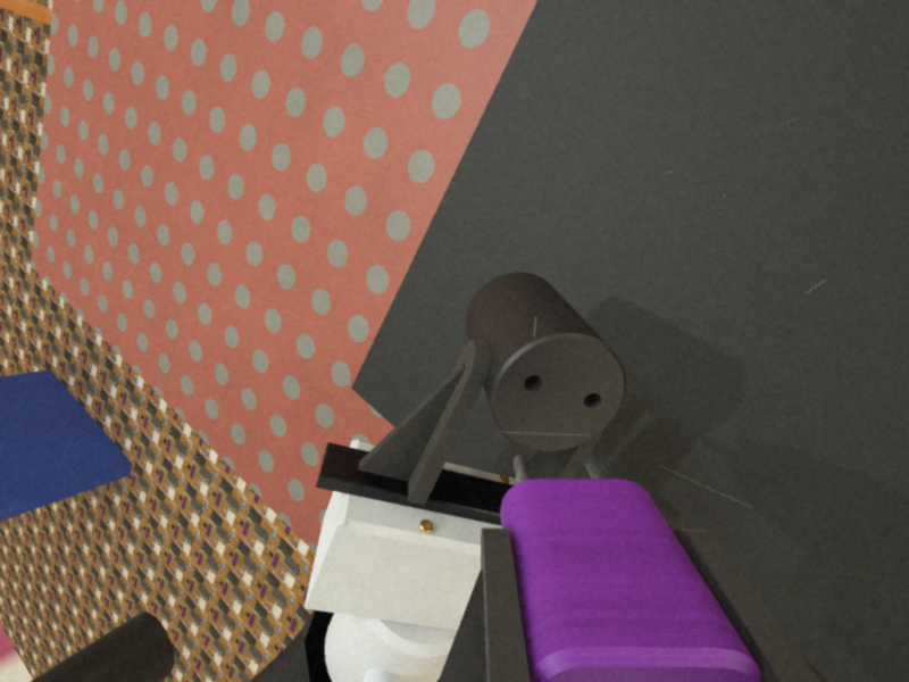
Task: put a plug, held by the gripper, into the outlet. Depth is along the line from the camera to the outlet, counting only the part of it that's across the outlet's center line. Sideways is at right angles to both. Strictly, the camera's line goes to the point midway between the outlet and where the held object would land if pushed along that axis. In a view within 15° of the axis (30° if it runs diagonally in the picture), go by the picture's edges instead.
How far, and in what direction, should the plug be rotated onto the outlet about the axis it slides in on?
20 degrees clockwise

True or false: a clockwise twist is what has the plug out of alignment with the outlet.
False

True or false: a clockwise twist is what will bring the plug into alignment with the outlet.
True

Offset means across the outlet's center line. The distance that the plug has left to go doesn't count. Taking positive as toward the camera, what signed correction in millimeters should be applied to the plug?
+9.5 mm

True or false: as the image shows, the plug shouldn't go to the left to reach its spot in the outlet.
True

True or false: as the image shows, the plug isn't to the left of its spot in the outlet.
False

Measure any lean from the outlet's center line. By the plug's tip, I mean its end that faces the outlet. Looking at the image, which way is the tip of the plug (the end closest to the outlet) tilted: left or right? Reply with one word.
right

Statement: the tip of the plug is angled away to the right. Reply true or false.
true

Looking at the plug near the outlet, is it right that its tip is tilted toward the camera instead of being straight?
No

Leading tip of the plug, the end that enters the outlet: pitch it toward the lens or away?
Toward the lens

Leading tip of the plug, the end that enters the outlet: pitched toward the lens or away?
Away
